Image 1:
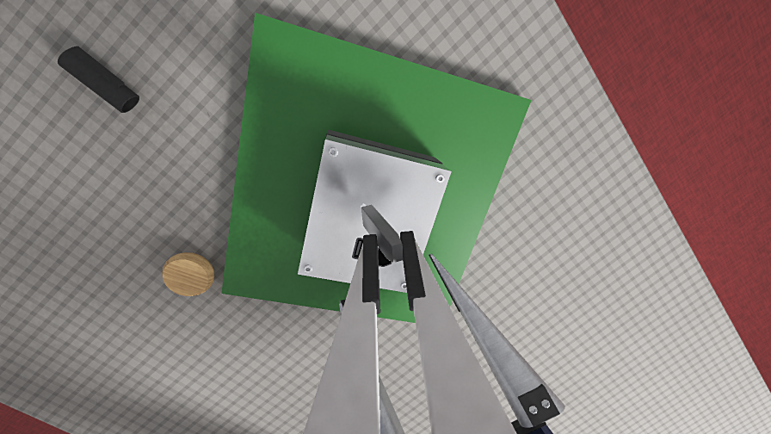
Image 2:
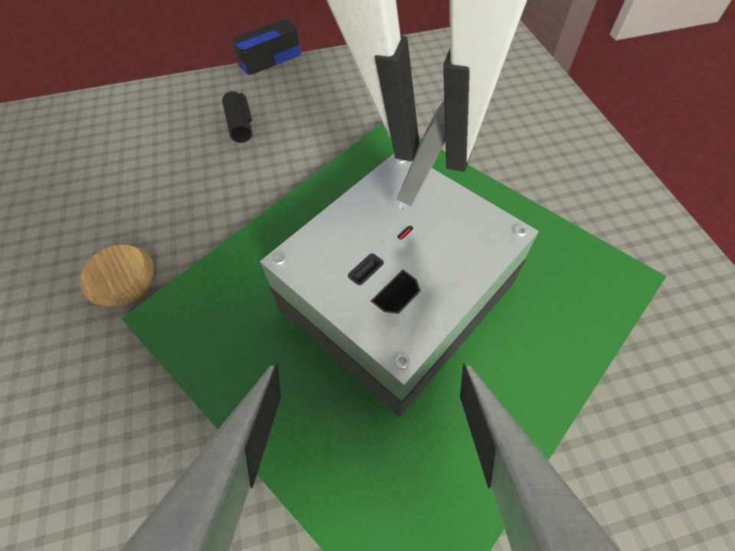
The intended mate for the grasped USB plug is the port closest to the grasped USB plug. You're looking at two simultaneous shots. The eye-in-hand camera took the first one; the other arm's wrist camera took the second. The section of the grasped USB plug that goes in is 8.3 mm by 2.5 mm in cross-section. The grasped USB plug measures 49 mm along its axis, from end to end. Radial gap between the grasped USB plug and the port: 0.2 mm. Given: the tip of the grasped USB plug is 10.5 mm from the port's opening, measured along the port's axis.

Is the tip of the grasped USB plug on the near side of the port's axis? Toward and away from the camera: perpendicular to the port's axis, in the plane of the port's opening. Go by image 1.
yes

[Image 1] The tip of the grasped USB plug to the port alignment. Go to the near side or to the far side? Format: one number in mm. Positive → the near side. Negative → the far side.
-6.6

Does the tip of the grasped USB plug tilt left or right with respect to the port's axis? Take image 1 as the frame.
left

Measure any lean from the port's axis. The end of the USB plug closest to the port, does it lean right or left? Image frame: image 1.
It leans left.

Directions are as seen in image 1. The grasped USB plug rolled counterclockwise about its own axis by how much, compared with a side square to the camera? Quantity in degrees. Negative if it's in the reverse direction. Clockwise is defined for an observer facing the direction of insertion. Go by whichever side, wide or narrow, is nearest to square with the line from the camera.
-29

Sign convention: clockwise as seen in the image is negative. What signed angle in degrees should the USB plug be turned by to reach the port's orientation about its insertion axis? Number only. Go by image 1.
-21

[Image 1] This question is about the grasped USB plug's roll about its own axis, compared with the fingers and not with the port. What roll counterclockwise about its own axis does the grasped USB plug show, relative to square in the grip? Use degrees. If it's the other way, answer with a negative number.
-1

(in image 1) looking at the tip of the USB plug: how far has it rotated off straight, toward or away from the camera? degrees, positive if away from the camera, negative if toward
-6°

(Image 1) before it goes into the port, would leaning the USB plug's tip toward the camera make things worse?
yes
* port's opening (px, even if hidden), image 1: (369, 213)
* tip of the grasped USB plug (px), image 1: (363, 210)
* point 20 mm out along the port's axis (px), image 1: (371, 226)
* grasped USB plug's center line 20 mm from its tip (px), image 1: (375, 225)
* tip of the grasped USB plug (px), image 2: (404, 201)
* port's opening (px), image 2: (405, 232)
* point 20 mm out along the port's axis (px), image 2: (407, 199)
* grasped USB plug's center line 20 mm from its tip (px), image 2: (418, 172)
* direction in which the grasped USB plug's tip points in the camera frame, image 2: [-0.18, 0.37, 0.91]
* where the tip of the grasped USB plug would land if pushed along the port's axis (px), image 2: (403, 218)
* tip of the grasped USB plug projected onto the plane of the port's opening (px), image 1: (362, 204)

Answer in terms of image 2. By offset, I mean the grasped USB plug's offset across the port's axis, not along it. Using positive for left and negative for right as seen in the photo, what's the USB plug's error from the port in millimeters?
+1.4 mm

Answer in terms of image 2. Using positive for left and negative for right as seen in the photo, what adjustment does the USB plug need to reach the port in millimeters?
-1.4 mm
